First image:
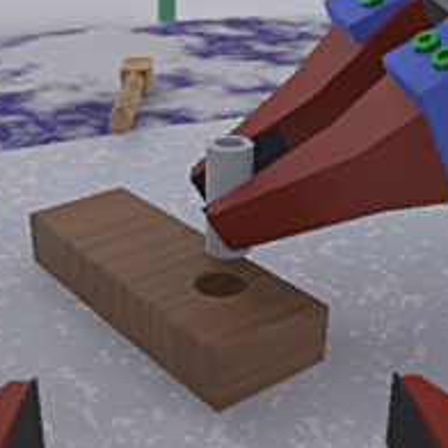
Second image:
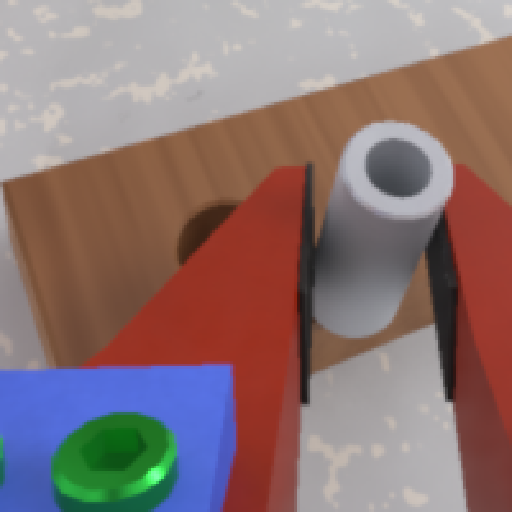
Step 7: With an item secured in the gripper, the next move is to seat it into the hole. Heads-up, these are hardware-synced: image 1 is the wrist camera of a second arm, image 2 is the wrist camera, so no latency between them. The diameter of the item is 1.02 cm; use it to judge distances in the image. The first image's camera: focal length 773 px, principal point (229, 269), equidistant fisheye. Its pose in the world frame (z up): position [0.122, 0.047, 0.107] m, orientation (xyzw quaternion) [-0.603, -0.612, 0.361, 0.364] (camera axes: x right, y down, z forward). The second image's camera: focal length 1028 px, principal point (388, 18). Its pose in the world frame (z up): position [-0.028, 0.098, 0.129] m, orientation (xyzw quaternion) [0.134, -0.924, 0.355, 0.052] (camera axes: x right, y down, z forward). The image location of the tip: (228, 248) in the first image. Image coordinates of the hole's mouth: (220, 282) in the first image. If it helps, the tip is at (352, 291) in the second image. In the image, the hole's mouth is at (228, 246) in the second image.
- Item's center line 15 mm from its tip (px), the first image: (228, 185)
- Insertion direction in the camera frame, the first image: [-0.01, 0.88, 0.47]
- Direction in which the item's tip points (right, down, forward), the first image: [-0.01, 0.88, 0.47]
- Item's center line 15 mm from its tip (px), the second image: (378, 222)
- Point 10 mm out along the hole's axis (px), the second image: (235, 198)
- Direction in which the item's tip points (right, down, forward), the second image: [-0.19, 0.64, 0.74]
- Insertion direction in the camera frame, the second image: [-0.19, 0.64, 0.74]
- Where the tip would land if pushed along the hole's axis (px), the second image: (351, 295)
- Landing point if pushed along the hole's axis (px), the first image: (228, 251)

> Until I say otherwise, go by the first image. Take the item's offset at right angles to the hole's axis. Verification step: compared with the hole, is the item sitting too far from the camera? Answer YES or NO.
YES

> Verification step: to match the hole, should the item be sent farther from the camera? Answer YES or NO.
NO

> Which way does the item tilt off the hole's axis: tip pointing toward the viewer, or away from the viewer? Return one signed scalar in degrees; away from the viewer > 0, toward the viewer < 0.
0

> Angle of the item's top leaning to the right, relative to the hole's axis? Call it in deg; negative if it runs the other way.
0
